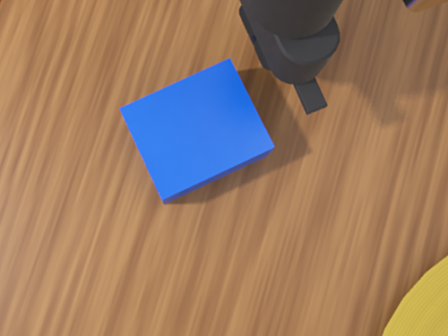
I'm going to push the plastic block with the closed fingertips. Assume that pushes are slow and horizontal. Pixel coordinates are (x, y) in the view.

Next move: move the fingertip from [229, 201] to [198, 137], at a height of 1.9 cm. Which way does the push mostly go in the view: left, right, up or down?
up

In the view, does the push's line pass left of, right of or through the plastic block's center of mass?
Through it

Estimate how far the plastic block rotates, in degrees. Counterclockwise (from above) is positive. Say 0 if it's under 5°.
0
